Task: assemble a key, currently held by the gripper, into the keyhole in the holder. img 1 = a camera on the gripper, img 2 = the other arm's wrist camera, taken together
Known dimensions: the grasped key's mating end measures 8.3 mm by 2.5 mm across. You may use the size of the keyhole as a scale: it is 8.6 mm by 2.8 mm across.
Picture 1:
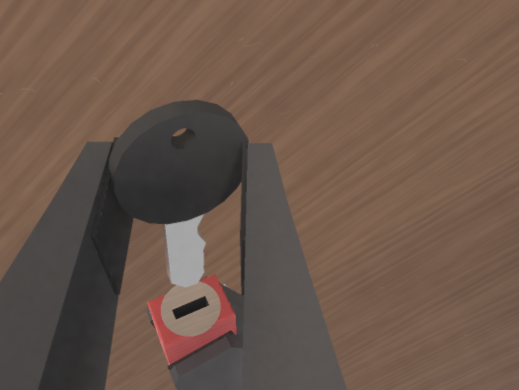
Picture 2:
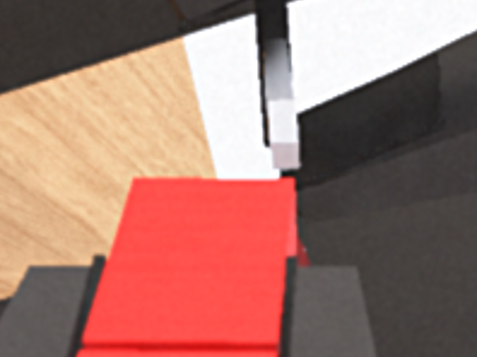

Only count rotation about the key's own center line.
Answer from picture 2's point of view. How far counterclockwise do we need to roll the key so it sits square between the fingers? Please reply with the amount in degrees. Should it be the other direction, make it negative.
25
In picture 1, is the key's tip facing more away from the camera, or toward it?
Away
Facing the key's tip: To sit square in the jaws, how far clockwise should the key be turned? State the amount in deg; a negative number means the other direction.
-25
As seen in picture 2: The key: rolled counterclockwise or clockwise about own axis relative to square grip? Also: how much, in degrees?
25° clockwise
